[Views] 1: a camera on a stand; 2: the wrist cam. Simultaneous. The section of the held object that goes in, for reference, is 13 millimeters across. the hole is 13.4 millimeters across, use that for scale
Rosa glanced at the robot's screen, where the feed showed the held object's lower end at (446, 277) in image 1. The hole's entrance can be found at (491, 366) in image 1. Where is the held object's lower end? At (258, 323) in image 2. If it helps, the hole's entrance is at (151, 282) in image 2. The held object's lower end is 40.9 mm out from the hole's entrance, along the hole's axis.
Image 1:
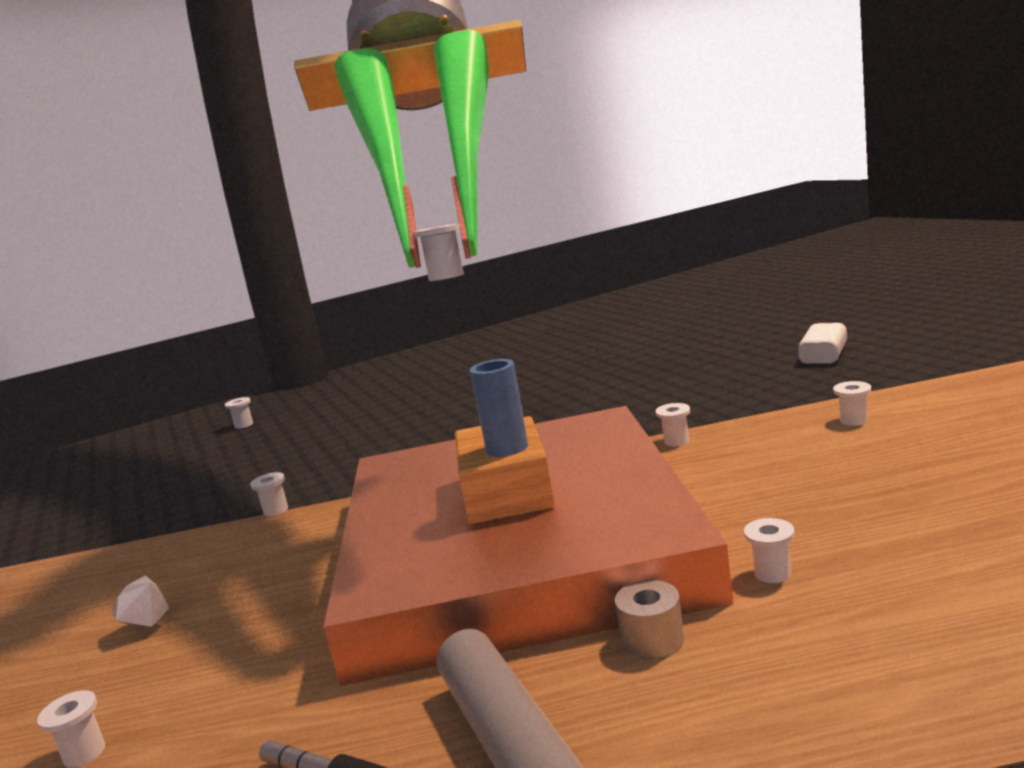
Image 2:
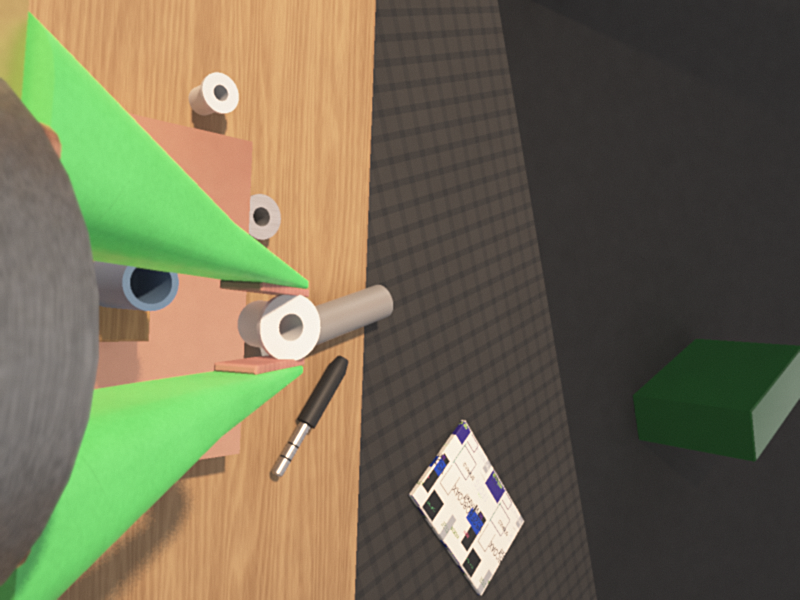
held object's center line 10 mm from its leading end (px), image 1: (441, 250)
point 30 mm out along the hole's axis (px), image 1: (477, 293)
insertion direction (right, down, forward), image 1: [0.17, 0.94, 0.30]
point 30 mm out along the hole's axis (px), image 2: (195, 283)
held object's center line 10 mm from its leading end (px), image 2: (275, 325)
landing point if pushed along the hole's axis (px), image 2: (192, 317)
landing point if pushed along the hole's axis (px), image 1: (467, 381)

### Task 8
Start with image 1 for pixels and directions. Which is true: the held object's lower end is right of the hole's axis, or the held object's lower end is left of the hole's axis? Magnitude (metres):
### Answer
0.0106 m left

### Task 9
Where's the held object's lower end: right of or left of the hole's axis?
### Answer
left

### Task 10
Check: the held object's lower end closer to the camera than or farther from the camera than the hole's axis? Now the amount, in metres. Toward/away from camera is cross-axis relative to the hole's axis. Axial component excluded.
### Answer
0.0142 m closer

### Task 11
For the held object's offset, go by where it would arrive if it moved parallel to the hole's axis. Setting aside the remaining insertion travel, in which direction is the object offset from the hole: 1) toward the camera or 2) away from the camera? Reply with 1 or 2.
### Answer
1

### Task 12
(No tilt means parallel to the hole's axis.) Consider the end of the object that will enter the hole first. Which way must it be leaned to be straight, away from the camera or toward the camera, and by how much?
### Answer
Away from the camera, 5°

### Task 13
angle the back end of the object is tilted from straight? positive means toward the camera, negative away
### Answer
-5°

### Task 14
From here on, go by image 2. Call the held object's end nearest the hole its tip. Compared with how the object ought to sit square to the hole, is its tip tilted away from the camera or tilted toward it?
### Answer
Away from the camera

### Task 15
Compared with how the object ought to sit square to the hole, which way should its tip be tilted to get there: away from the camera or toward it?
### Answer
Toward it

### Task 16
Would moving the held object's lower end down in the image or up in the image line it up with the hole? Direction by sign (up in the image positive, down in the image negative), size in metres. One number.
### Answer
0.0103

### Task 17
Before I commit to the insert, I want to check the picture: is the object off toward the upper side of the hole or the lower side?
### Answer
It's off toward the lower side in the picture.
